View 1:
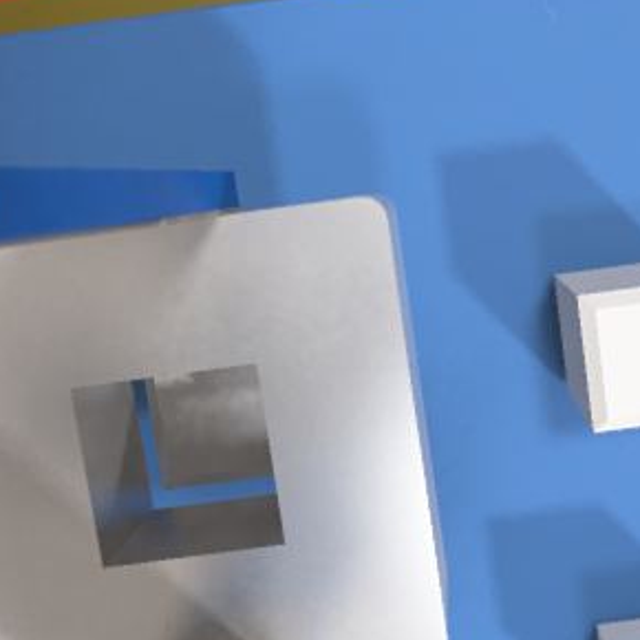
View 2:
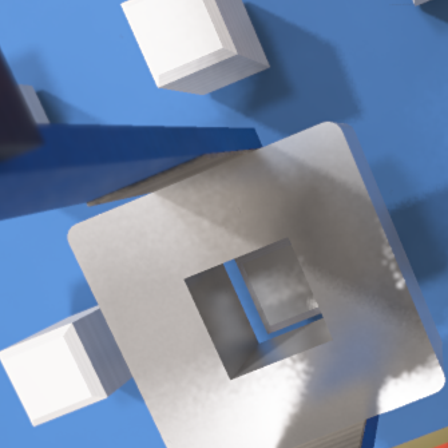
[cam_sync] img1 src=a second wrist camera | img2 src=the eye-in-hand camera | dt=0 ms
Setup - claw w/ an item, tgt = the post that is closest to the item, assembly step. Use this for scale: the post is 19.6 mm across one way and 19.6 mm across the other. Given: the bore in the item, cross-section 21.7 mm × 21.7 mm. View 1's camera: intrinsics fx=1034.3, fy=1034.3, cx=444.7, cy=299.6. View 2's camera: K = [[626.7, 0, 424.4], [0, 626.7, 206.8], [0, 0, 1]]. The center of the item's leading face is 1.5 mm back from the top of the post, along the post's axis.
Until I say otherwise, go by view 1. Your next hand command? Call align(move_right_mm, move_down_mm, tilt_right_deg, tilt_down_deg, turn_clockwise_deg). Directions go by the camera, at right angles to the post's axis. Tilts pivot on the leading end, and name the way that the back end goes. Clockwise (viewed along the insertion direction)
align(-0.4, -0.5, 1, 0, 0)
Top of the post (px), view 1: (218, 417)
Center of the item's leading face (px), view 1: (218, 423)
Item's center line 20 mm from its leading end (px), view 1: (181, 463)
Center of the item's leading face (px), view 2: (283, 282)
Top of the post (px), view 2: (287, 282)
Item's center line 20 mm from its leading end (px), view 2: (260, 307)
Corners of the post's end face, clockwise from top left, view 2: (242, 264), (305, 238), (332, 301), (269, 326)
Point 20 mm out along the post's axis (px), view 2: (264, 306)
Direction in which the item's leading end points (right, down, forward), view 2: [0.00, -0.12, 0.99]
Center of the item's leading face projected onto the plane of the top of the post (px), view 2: (285, 281)
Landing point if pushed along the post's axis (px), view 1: (221, 420)

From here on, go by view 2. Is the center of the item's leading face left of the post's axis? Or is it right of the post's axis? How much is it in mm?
Left, 1 mm

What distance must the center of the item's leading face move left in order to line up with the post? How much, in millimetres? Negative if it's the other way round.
-1
